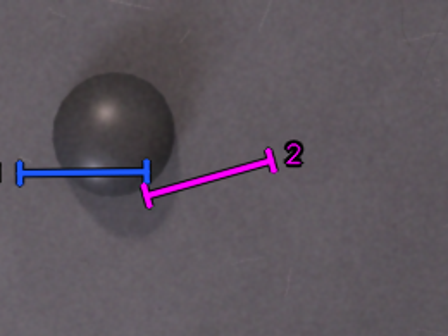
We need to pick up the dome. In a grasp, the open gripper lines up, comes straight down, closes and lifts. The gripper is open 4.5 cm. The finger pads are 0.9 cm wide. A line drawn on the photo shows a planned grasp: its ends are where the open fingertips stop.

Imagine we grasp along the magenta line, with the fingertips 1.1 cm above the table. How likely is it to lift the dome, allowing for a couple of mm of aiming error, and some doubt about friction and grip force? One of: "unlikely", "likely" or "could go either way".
unlikely
